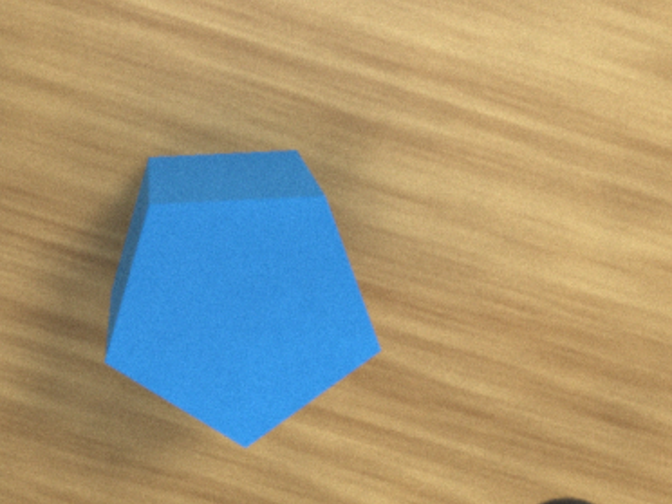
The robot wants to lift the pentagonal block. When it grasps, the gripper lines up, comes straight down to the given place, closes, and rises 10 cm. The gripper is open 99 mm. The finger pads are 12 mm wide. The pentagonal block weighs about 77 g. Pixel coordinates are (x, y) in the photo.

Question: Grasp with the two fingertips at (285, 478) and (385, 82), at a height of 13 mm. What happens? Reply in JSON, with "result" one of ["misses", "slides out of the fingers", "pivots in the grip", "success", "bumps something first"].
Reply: {"result": "slides out of the fingers"}
